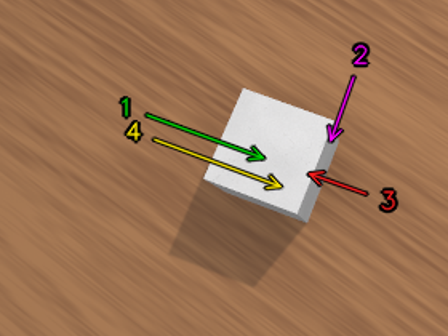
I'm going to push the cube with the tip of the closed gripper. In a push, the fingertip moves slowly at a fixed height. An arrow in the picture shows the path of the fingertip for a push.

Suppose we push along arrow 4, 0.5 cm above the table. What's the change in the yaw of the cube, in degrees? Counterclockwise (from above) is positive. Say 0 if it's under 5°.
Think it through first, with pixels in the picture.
The push goes from (154, 139) to (280, 186).
In the picture, it goes mostly right.
The center of mass is at (276, 158). Projected to the push's height, it's at (281, 165).
The push's line passes below the center of mass.
Pushing right, below the center of mass, turns it counterclockwise.
Answer: 69
